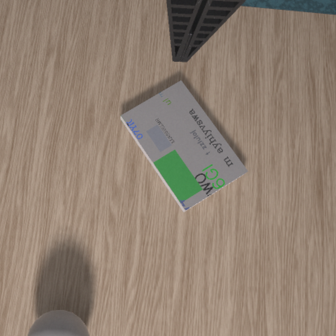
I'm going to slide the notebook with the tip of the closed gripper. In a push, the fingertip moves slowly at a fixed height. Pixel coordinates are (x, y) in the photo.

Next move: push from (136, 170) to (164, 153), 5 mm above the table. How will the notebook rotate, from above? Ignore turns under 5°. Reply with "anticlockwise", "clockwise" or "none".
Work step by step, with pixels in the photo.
In the photo, it goes mostly right.
The center of mass is at (182, 144).
The push's line passes through the center of mass.
Pushing right, through the center of mass, slides it with almost no turn.
Answer: none
